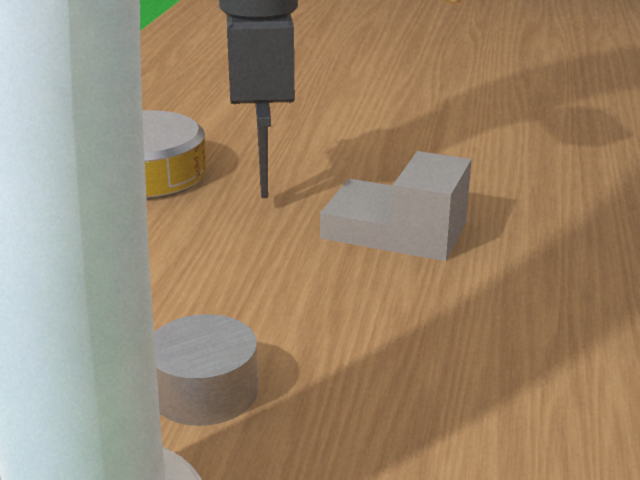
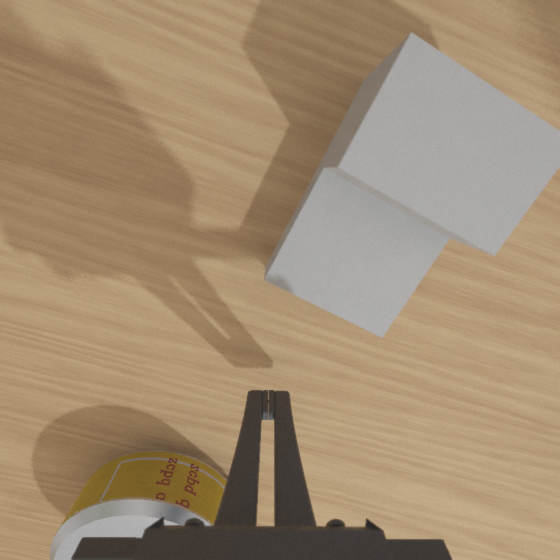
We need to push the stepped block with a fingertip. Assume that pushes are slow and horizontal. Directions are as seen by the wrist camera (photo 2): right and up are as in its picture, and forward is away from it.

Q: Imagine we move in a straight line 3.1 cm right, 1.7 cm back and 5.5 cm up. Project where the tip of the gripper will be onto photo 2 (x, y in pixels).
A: [344, 270]

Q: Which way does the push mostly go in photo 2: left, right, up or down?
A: up

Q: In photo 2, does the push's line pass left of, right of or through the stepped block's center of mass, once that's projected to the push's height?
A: Through it

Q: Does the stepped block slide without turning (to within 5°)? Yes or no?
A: Yes
